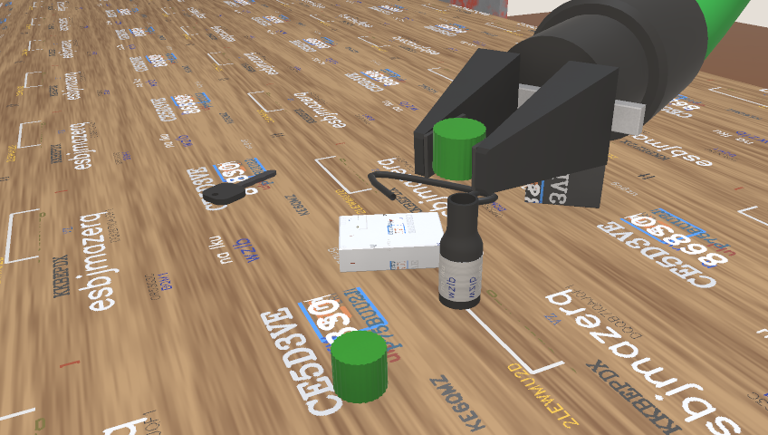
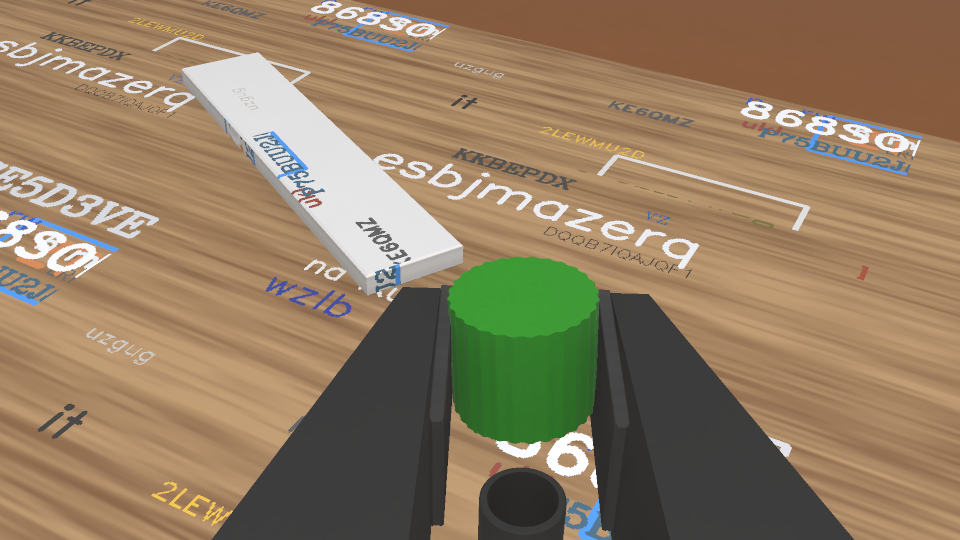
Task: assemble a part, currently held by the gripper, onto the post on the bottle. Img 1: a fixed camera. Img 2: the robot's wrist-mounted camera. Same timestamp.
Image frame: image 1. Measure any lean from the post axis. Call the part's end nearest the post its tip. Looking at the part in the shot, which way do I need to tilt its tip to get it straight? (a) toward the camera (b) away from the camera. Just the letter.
a
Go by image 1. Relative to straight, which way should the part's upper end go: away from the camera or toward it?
Its upper end should go away from the camera.
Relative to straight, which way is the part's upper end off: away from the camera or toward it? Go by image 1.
Its upper end is off toward the camera.
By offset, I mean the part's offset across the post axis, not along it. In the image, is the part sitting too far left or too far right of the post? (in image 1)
Left
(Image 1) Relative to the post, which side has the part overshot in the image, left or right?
Left
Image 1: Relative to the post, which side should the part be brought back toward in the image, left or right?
Right
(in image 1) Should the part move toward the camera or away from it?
away
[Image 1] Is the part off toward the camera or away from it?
toward
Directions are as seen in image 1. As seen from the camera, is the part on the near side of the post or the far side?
near
